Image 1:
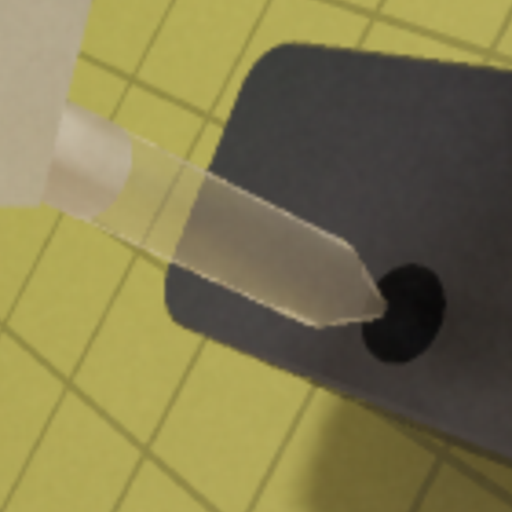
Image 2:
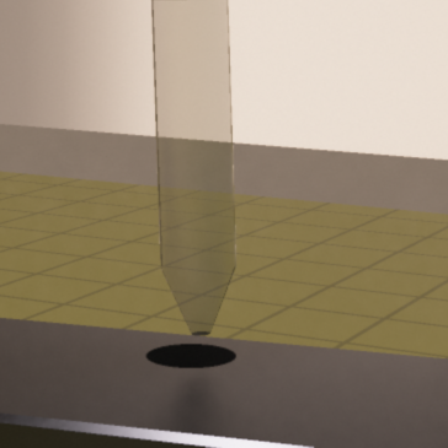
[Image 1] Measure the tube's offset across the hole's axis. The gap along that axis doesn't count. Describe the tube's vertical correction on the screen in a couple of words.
Move it up
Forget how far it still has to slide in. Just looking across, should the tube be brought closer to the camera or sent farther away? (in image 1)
closer
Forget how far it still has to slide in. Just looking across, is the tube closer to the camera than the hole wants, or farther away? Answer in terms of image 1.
farther away
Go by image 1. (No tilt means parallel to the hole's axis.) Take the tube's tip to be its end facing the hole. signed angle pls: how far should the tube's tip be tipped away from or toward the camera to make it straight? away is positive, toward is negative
-3°
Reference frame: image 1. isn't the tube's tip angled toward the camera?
no
